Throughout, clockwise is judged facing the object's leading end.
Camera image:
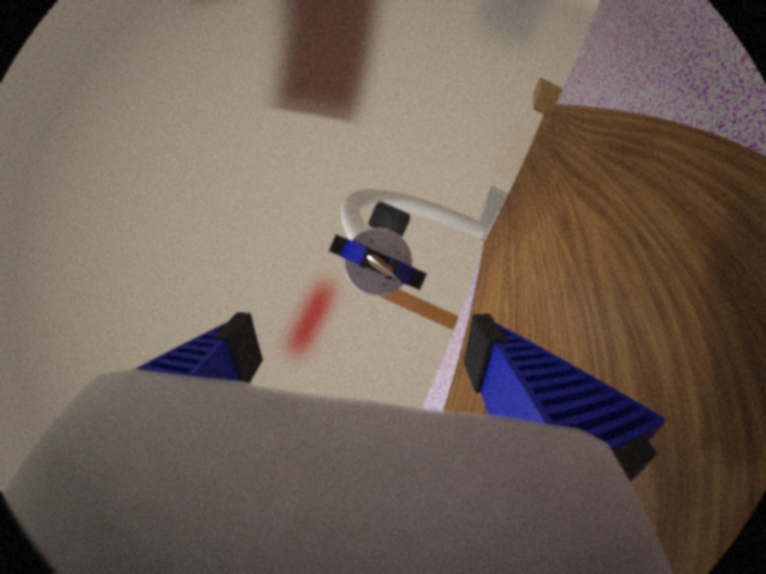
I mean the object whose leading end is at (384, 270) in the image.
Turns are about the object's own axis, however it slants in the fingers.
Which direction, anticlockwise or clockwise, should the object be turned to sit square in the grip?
anticlockwise
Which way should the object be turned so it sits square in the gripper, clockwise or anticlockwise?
anticlockwise
